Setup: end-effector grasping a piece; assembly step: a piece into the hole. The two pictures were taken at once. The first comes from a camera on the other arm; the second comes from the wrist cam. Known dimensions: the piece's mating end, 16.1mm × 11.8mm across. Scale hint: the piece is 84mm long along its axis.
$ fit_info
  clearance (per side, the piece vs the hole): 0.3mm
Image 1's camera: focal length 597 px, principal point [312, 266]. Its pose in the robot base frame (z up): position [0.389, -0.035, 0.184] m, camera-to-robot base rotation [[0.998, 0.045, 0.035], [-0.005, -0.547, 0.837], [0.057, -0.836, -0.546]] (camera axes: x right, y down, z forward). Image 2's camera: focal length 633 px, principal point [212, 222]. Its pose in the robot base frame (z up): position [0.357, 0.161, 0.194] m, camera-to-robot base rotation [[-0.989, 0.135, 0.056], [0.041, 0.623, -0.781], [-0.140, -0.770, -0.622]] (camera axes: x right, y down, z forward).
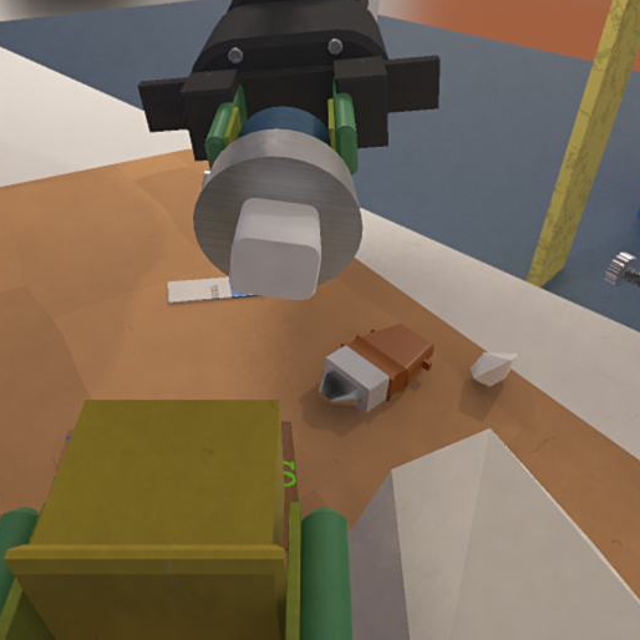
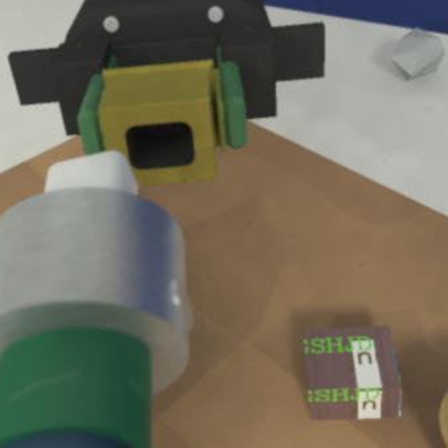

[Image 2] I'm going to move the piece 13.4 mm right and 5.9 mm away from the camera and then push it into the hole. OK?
Not yet. Swing the piece's rear end 4° left and 11° toward the camera, pivoting on its leading end. Roll it 9° clockwise, as seen from its rear end. Then make that move, and guide it straight in.
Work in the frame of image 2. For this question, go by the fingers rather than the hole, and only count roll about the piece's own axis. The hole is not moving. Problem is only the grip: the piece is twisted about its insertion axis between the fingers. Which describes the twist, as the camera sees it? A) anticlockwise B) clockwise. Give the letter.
A
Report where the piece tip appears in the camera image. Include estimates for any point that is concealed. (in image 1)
[274, 270]
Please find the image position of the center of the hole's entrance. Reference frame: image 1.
[193, 446]
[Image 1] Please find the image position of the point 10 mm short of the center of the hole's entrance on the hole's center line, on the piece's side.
[202, 394]
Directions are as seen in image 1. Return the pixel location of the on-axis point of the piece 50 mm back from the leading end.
[282, 182]
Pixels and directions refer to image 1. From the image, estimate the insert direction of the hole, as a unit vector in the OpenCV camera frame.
[0.00, 0.61, -0.79]
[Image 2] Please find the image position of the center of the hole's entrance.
[160, 146]
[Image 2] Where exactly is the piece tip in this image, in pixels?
[93, 177]
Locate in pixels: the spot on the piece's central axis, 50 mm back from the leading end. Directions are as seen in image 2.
[70, 404]
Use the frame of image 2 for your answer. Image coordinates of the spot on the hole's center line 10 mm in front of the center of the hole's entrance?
[158, 165]
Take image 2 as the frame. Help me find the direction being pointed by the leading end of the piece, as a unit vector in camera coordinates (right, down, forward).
[-0.06, -0.71, 0.70]
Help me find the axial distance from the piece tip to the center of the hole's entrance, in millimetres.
30.4 mm
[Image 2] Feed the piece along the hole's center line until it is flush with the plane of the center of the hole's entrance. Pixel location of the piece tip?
[109, 114]
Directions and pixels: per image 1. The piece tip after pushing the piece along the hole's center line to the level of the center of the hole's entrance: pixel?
[263, 405]
